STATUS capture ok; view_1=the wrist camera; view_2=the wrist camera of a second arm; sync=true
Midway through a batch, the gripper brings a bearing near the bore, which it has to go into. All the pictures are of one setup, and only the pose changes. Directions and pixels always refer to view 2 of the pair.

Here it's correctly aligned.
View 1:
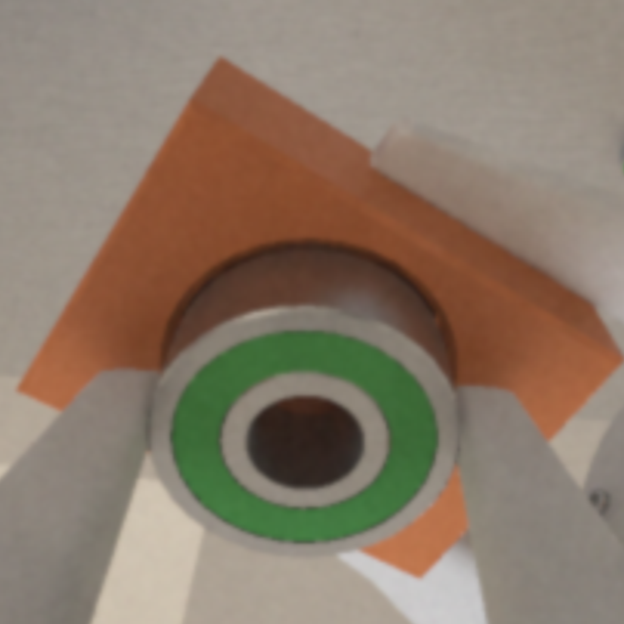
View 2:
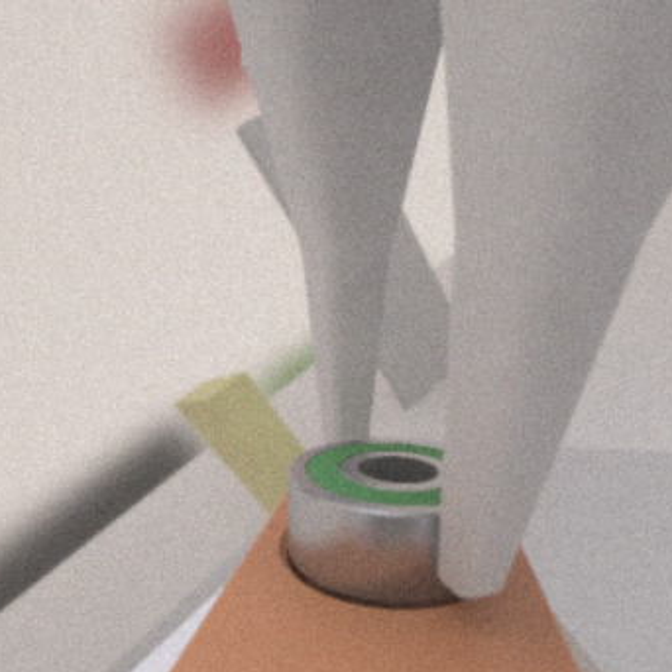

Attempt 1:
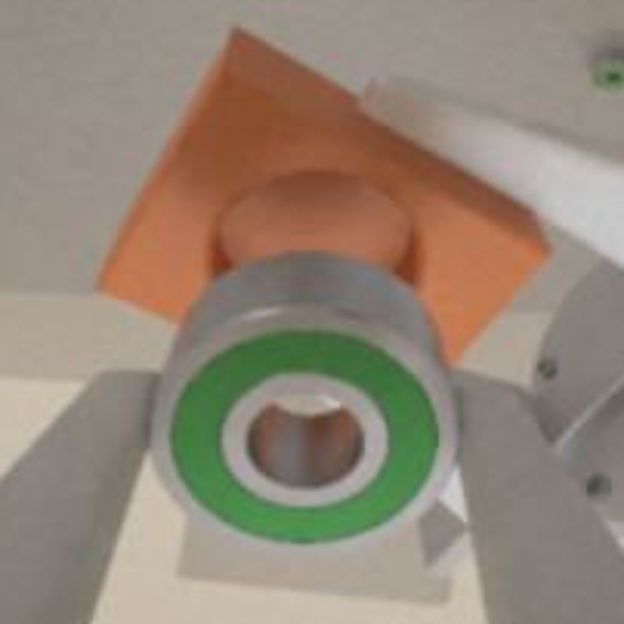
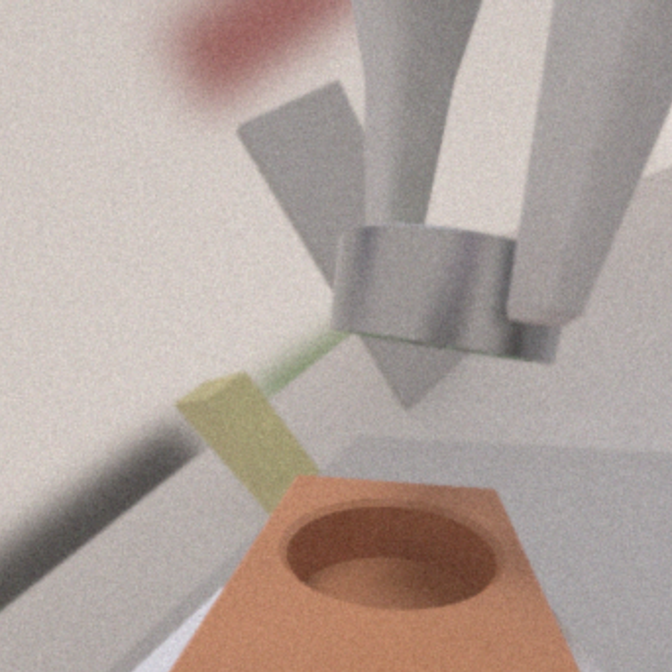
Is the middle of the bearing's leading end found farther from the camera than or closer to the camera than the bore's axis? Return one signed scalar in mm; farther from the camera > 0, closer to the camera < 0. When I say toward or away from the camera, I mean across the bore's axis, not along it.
3.8

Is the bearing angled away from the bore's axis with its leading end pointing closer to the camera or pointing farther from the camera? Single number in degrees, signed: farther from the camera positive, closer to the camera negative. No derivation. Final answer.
-6

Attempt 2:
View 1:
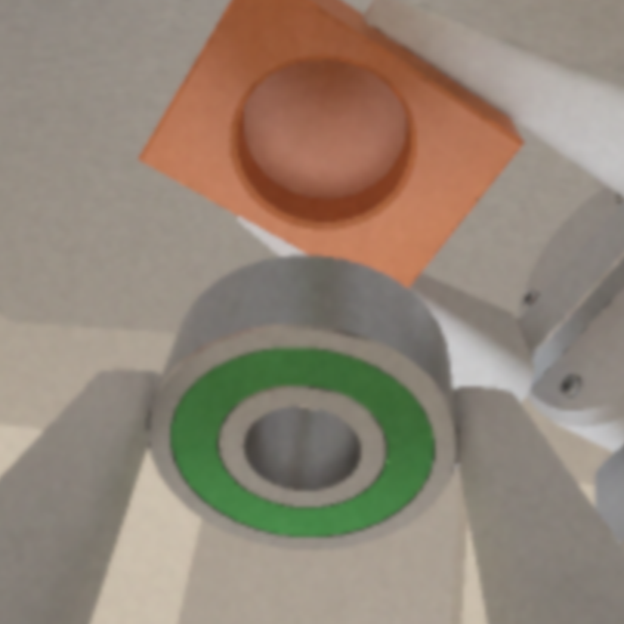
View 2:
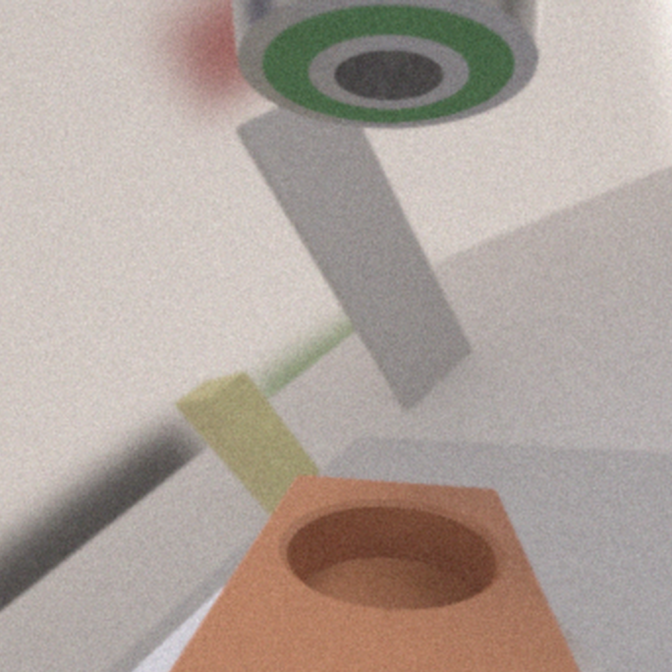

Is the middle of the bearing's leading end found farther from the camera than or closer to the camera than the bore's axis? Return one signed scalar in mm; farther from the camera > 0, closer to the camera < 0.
-2.5

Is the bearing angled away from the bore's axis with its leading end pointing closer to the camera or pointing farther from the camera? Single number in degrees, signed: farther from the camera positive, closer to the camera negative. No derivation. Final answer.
0

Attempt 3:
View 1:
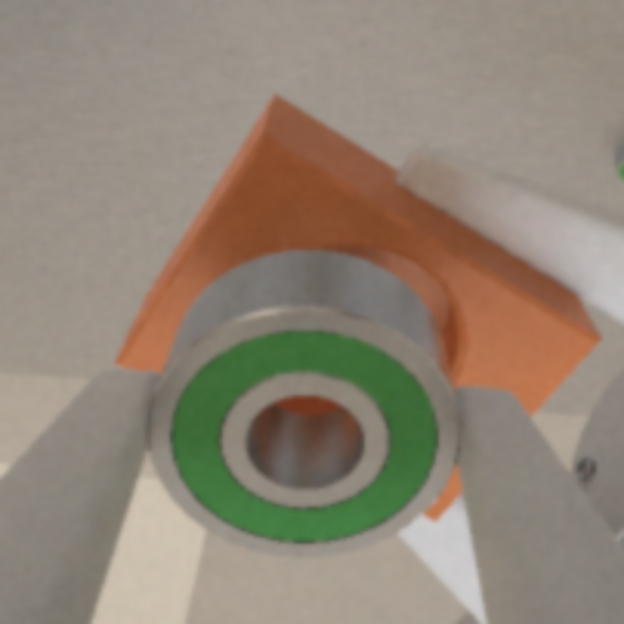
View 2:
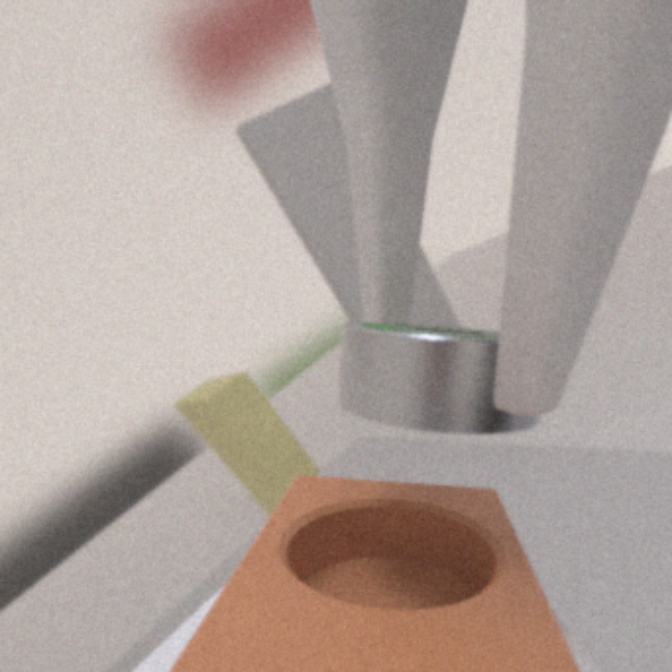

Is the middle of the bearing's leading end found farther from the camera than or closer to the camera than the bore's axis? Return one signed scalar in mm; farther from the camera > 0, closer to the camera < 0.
9.2

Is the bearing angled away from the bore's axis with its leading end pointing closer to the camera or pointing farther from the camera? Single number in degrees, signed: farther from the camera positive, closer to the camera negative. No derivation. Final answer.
0

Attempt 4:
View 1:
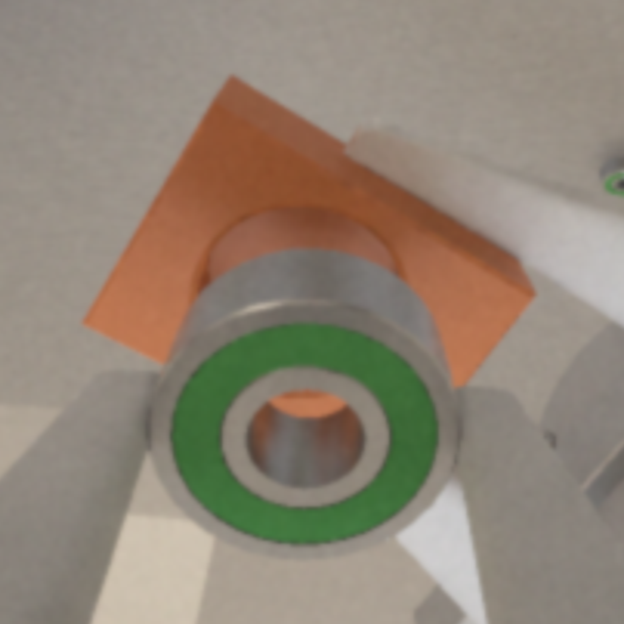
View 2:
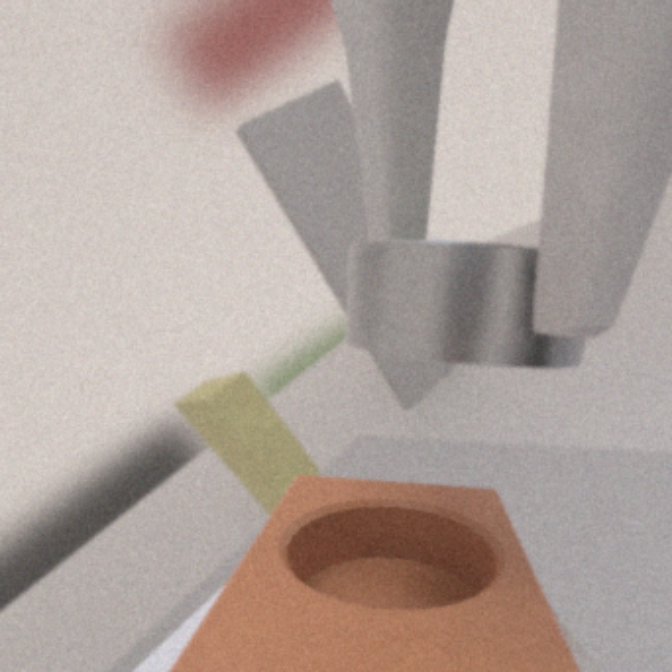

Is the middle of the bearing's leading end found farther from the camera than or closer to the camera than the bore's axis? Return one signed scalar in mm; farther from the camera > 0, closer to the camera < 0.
1.9

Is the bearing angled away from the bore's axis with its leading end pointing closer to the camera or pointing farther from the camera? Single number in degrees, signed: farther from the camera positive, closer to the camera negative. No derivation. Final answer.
0

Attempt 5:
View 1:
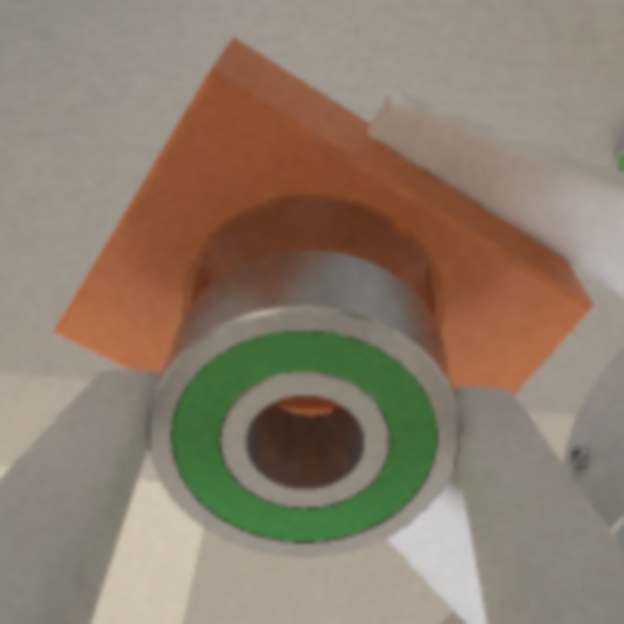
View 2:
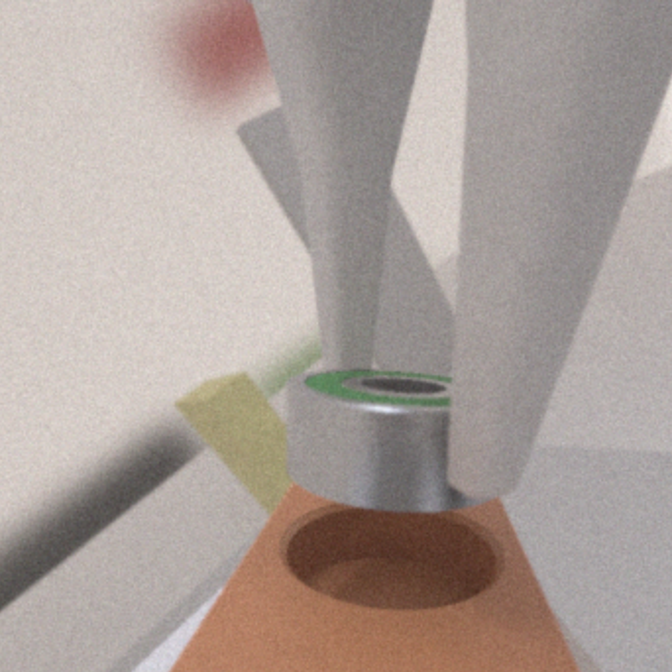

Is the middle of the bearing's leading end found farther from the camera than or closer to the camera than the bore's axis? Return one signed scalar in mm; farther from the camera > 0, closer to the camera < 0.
0.0

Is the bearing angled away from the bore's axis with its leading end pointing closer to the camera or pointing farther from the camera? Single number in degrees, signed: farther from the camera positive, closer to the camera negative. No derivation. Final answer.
0
